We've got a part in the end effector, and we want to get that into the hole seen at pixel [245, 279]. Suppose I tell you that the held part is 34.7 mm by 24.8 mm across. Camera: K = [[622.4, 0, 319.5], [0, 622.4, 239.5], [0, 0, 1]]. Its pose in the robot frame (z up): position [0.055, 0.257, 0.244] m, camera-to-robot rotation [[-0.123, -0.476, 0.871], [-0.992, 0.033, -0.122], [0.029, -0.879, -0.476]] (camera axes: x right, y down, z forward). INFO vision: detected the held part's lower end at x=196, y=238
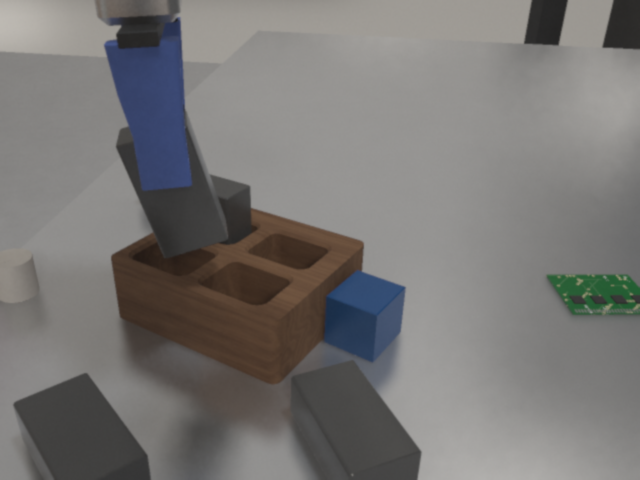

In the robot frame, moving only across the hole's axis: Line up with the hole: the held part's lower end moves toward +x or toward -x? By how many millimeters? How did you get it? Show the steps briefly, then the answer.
Move to the right ≈ 25.7 mm, along [0.04, -1.00, 0.00]
Move away from the viewer ≈ -4.4 mm, along [1.00, 0.04, 0.00]
x: 25.7 × 0.04 + -4.4 × 1.0 = -3.4 mm
Answer: -x, 3.4 mm
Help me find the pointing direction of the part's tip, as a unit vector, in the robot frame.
[0.04, -0.26, -0.97]
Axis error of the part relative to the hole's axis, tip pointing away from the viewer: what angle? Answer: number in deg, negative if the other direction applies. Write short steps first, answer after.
Tip at x=196, y=238
20 mm back along its center line: x=183, y=206
If it were straight, that would be at x=193, y=204
The difference has a component of 0.5 px toward the viewer
At about 0.82 px/mm, that's 0.5 / 0.82 = 0.6 mm
Its back end leans asin(0.6 / 20) = 2° that way, so its tip points away from the viewer
Answer: 2
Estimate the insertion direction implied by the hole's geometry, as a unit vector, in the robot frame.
[0.00, 0.00, -1.00]
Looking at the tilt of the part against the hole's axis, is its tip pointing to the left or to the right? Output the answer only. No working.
right
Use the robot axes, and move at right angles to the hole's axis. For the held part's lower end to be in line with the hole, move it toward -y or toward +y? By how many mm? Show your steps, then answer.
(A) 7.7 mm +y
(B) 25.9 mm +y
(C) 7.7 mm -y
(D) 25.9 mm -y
Move to the right ≈ 25.7 mm, along [0.04, -1.00, 0.00]
Move away from the viewer ≈ -4.4 mm, along [1.00, 0.04, 0.00]
y: 25.7 × -1.0 + -4.4 × 0.04 = -25.9 mm
Answer: D
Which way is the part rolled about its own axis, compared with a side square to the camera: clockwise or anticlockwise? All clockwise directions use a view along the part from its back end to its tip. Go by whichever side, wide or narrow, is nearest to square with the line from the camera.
clockwise
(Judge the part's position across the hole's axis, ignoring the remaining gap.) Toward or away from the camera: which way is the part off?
Away from the camera
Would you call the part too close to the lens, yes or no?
No
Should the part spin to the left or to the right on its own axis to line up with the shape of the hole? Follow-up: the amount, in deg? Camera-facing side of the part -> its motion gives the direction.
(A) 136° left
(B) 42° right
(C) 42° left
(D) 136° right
C
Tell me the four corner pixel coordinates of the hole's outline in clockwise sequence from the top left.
x=197, y=281, x=233, y=257, x=293, y=278, x=260, y=305
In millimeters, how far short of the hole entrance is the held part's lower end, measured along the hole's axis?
25.4 mm
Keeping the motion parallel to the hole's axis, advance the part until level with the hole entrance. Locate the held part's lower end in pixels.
x=199, y=278
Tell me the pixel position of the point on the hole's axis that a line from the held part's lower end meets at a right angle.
x=244, y=239
